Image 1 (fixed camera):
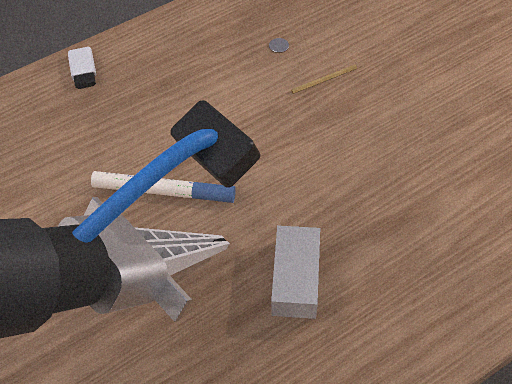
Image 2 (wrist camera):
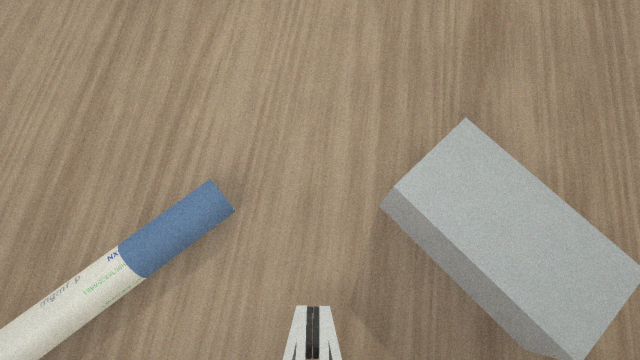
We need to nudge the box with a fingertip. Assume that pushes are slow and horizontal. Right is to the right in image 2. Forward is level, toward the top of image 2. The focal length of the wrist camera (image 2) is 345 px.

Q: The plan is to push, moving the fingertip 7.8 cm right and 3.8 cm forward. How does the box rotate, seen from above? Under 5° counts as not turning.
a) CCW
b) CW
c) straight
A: b

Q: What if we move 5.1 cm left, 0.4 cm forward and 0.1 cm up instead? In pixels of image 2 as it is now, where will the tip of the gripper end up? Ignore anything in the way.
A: (165, 302)

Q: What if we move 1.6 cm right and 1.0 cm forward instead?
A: (356, 282)

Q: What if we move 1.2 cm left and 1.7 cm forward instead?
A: (279, 262)

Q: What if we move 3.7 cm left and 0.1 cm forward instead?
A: (206, 310)
